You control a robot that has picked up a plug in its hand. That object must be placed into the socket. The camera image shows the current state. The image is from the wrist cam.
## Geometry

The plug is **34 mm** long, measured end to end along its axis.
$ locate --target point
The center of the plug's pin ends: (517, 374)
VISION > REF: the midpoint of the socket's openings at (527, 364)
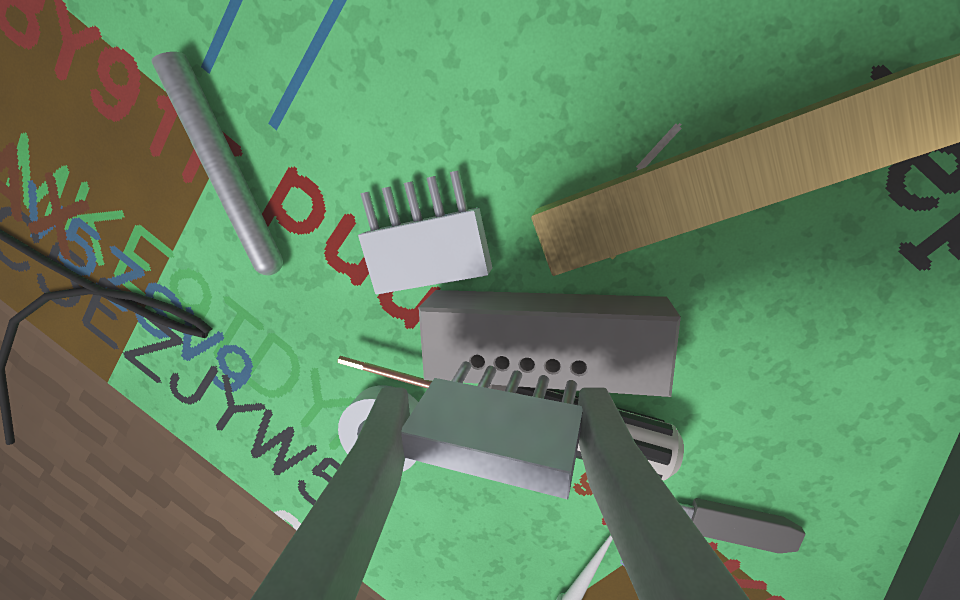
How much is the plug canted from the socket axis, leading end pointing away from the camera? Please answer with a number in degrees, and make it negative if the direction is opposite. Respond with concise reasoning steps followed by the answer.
Leading end at (517, 374)
30 mm back along its center line: (486, 450)
If it were straight, that would be at (503, 434)
The difference has a component of 22.7 px further from the camera
At about 3.54 px/mm, that's 22.7 / 3.54 = 6.4 mm
Its tail end leans asin(6.4 / 30) = 12° that way, so its leading end points nearer to the camera
Answer: -12

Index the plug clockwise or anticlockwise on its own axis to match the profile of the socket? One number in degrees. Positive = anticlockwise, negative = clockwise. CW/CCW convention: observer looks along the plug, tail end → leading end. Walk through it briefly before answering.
Across its leading end, its midline runs from (461, 364) to (577, 385)
Matched to the socket, that would run from (462, 366) to (577, 383)
So it's rolled about 2° clockwise
Answer: 2

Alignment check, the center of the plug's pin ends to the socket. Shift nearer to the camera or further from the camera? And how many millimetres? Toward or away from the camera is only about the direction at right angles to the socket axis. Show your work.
Leading end at (517, 374), socket at (527, 364)
Gap along the axis ≈ 9.4 mm
Pushed straight in, it lands at (520, 360)
Its miss has a component of 2.4 px nearer to the camera
Scale that way ≈ 2.86 px/mm
Offset = 2.4 / 2.86 = 0.8 mm
Answer: further, 0.8 mm

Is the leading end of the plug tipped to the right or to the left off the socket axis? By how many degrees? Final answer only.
right, 6 deg

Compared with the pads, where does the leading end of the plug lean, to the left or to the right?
right
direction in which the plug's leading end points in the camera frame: [0.32, -0.47, 0.82]
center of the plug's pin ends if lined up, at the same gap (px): (524, 378)
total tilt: 14 deg
